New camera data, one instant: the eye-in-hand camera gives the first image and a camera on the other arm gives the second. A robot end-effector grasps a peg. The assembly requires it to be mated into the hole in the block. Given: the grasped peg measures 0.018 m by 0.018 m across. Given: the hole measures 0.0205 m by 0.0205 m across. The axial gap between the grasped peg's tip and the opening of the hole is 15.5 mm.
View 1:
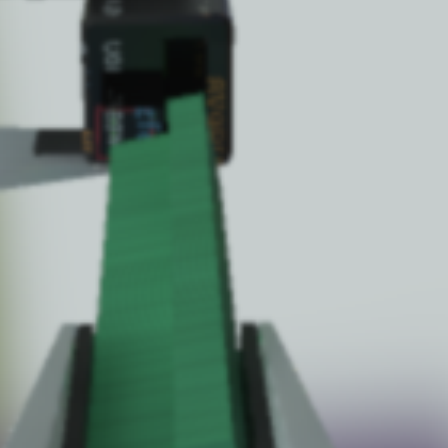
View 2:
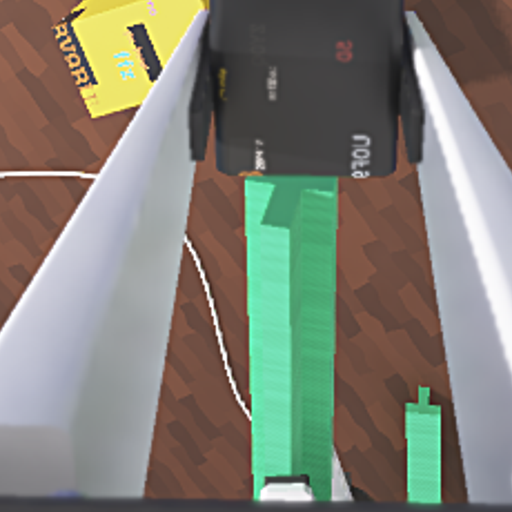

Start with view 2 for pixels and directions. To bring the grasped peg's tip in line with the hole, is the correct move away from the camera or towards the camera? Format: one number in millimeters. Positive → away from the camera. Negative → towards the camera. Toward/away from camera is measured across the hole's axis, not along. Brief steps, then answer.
View 2: tip at [285, 195], hole at [314, 134]
View 1: tip at [163, 149], hole at [154, 88]
Let g be the gap along the axis, d the offset away from view 2's camera, and s the offset to the right in view 2
s ≈ -5.6 mm
In view 2 it looks 11.9 mm out along the axis: 0.82 g - 0.57 d - 0.01 s = 11.9
In view 1 it looks 1.6 mm across the axis (right is positive): 1.0 d - 0.01 s = 1.6
Solving: g = 15.5 mm, d = 1.5 mm
Answer: -1.5
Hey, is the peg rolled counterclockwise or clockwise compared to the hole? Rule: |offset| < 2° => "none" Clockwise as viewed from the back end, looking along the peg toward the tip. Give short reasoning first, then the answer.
Across its tip, its midline runs from [241, 189] to [330, 202]
Matched to the hole, that would run from [239, 195] to [330, 196]
So it's rolled about 11° counterclockwise
Answer: counterclockwise
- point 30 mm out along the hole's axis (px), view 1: [154, 154]
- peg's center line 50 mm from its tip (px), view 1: [164, 294]
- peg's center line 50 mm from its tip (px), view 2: [286, 384]
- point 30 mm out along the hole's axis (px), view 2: [313, 260]
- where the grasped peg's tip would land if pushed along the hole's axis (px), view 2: [284, 129]
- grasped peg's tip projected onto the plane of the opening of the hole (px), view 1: [163, 115]
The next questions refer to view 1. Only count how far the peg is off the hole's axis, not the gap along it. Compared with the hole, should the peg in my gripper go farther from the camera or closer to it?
It should go closer to the camera.
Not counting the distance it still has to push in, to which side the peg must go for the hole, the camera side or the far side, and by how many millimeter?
To the camera side, 5.6 mm.
